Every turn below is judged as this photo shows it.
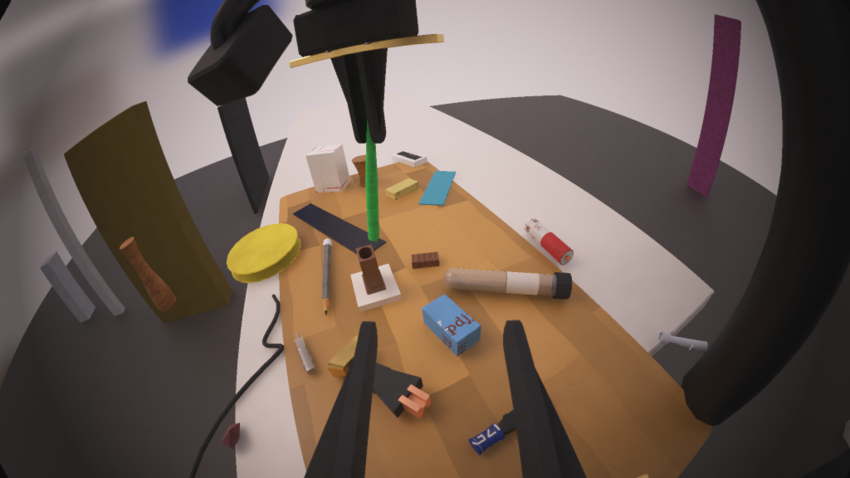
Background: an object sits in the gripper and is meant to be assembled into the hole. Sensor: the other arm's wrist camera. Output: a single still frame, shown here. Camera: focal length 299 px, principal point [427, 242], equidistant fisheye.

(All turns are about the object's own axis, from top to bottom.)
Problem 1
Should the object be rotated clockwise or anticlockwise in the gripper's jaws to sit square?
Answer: Clockwise

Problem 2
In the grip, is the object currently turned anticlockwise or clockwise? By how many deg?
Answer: Anticlockwise, 26°
